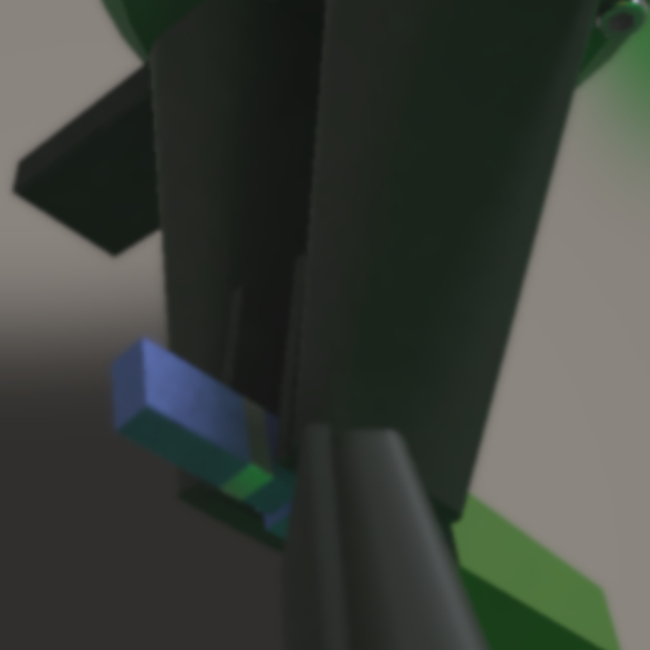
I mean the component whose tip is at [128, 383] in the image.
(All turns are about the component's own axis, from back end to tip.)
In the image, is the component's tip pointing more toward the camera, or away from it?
toward

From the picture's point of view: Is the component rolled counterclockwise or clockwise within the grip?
counterclockwise
